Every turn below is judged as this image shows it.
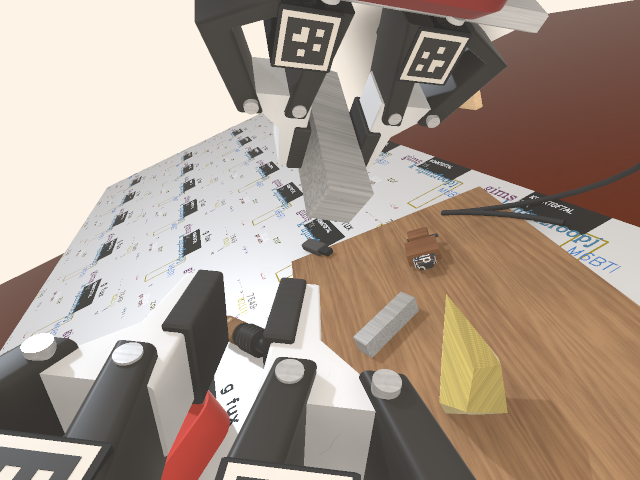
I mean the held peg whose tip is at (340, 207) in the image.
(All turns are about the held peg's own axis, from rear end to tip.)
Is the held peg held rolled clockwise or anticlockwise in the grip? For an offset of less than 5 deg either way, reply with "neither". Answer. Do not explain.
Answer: Clockwise
